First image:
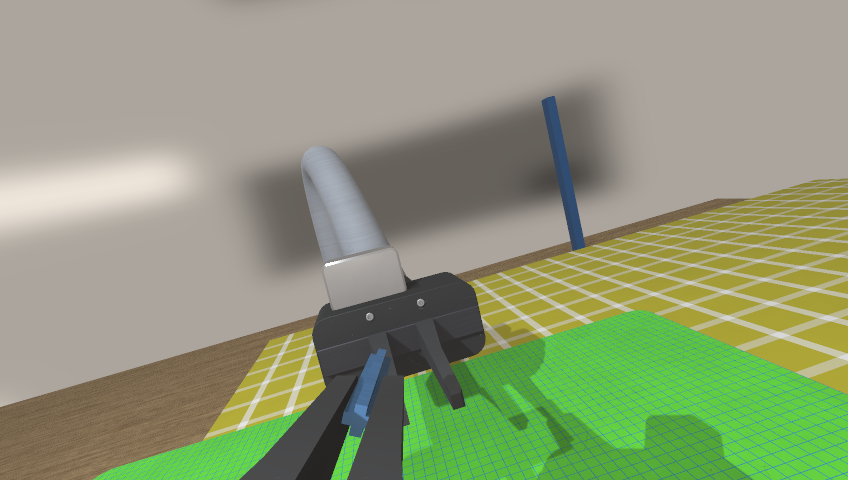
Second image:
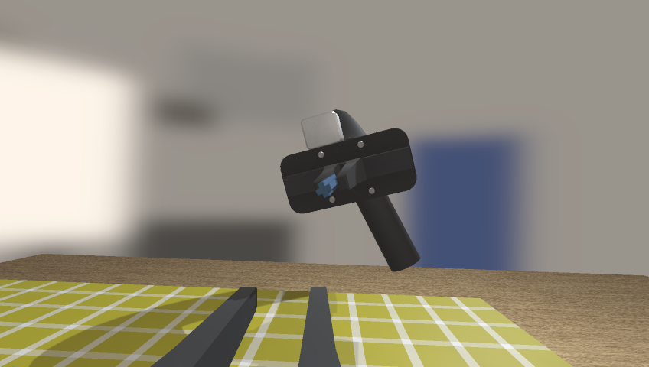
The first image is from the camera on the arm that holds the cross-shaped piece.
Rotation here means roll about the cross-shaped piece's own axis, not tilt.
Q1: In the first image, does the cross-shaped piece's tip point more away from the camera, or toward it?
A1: away
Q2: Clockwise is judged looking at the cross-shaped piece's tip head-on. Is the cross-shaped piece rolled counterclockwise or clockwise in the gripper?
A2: counterclockwise
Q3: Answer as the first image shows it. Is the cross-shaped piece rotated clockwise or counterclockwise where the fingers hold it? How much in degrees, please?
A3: clockwise, 13 degrees
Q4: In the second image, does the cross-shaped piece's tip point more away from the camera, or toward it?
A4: toward
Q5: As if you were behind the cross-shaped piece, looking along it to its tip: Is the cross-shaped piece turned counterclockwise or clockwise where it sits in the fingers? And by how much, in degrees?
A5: clockwise, 13 degrees
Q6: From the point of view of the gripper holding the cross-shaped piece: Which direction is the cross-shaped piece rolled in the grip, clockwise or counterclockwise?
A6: clockwise
